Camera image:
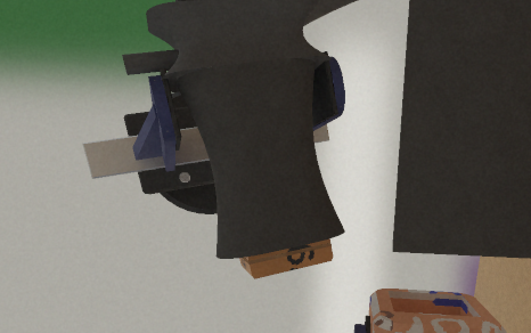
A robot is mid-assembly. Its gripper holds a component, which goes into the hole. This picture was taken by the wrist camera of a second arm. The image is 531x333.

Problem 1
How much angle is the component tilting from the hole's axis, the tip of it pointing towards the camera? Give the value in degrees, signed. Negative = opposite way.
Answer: -0.7

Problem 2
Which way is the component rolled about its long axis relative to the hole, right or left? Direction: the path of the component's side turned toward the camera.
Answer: Right

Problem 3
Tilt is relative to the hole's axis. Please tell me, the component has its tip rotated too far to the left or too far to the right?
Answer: Too far to the right.

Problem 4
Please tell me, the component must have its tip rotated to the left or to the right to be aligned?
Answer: To the left.

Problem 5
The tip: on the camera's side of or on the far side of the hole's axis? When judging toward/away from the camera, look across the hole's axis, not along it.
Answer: Far side

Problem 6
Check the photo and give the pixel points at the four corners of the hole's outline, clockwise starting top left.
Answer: (387, 290), (462, 295), (480, 316), (394, 311)

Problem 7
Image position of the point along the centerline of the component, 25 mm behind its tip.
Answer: (267, 173)

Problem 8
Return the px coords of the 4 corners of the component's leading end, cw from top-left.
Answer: (243, 268), (311, 252), (331, 260), (254, 279)

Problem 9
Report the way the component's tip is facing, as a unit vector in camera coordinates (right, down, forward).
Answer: [0.17, 0.96, 0.20]

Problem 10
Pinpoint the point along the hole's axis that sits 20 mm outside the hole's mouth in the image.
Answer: (438, 229)

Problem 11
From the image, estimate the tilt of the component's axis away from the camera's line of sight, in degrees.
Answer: 80.4

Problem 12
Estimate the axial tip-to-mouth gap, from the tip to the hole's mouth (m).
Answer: 0.0070

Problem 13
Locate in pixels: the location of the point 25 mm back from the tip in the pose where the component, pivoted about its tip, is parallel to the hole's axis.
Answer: (289, 172)

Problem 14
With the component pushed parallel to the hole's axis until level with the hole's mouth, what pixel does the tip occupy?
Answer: (284, 289)
